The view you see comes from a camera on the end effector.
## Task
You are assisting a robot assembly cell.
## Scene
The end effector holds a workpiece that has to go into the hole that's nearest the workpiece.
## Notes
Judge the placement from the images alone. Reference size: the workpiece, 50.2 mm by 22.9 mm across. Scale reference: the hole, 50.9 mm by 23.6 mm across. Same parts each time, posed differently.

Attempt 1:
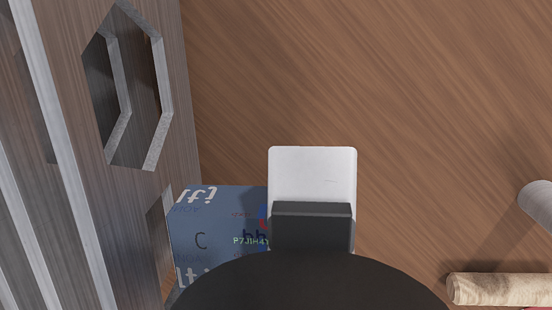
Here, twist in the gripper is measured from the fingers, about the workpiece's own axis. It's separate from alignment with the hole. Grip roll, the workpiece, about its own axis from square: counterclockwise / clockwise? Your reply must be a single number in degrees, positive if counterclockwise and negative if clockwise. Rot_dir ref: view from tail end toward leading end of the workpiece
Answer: 0.0
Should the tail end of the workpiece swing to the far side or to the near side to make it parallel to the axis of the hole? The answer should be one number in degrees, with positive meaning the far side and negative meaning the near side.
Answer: 0.0
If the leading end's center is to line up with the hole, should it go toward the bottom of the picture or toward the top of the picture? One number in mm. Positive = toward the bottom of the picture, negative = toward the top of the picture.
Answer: 0
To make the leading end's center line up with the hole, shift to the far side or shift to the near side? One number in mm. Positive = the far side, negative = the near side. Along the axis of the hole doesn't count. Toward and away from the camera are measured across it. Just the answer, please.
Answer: 0
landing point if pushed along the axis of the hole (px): (168, 252)
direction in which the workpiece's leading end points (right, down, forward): [-1.00, -0.01, 0.10]

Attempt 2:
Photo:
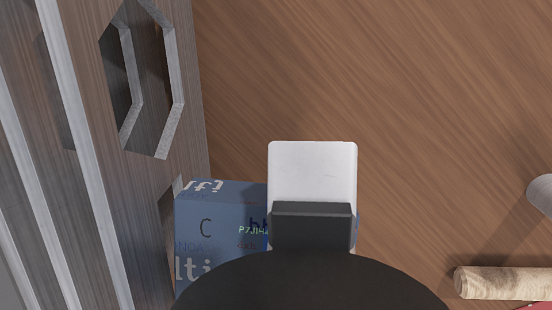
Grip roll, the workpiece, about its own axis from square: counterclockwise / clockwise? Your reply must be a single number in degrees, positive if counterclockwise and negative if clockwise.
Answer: -8.0
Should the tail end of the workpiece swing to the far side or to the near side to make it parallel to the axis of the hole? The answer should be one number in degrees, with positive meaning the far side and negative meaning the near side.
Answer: -4.7
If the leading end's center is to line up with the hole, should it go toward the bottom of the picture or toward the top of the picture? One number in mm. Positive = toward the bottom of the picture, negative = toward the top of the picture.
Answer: -2
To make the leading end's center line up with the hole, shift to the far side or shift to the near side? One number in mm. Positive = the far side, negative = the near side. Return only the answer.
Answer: 4
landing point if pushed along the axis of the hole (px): (174, 245)
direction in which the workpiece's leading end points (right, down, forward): [-1.00, -0.08, 0.04]
